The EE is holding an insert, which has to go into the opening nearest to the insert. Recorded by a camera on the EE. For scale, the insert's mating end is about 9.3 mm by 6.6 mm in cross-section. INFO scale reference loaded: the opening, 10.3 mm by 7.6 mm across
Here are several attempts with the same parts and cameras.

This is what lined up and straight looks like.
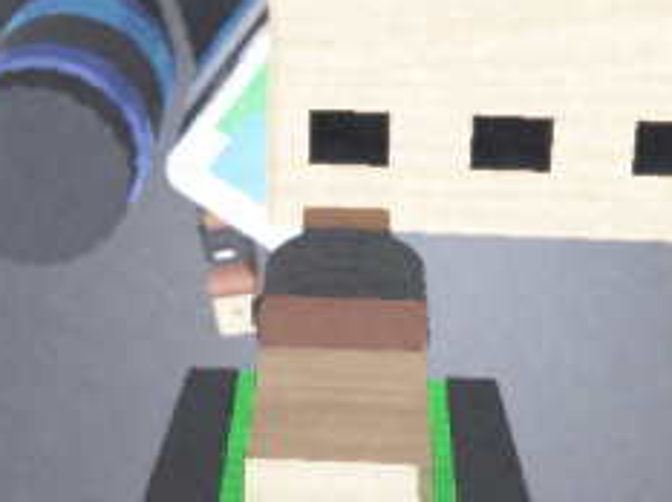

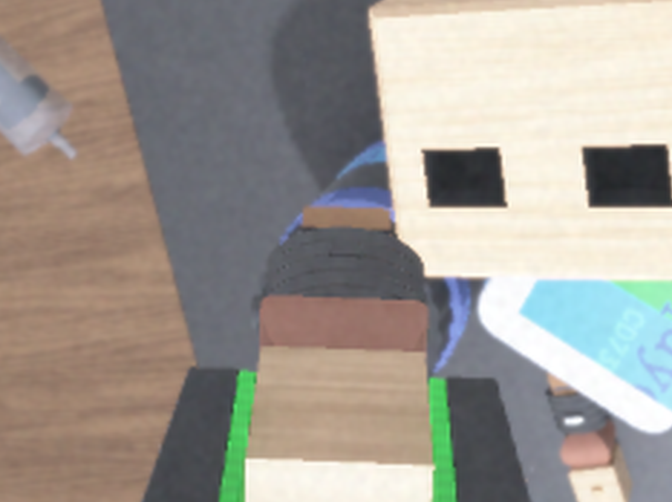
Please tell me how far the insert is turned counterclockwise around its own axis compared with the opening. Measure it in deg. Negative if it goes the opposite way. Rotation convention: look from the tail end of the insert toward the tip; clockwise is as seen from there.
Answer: -10.8
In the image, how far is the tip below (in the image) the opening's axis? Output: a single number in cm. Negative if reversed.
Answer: -0.19
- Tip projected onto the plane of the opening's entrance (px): [417, 157]

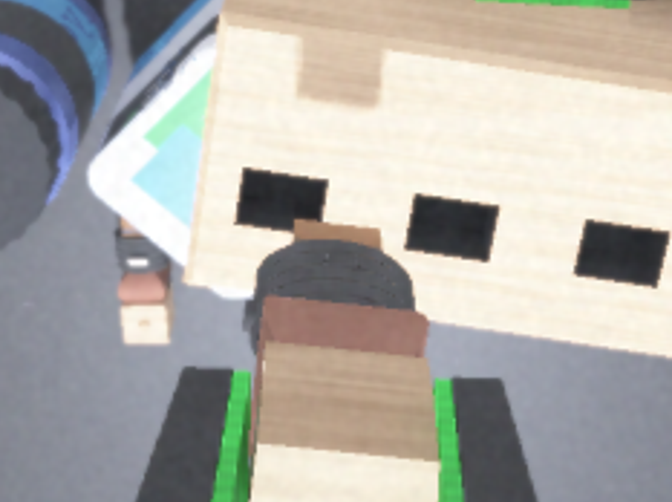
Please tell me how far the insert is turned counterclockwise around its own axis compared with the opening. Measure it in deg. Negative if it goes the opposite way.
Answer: +1.7
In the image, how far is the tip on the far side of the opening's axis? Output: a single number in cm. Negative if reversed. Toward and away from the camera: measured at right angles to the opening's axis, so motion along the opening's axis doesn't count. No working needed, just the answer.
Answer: -0.16
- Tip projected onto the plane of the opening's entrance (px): [336, 194]

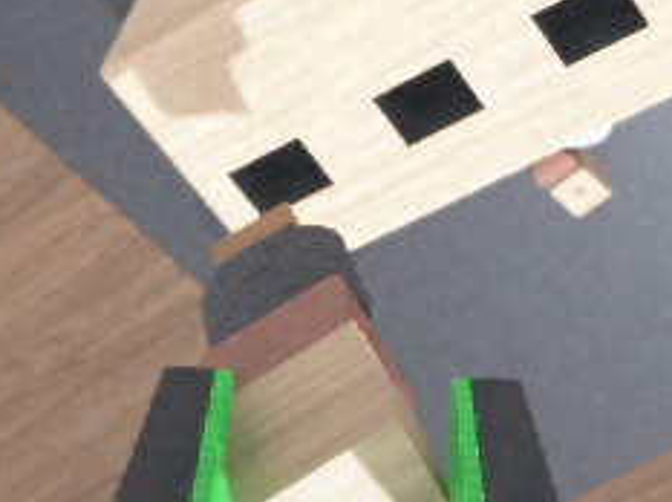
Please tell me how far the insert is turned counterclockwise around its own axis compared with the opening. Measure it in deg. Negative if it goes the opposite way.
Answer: -7.0
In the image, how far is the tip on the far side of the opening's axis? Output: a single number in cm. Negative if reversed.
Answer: -0.03
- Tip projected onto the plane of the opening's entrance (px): [278, 176]
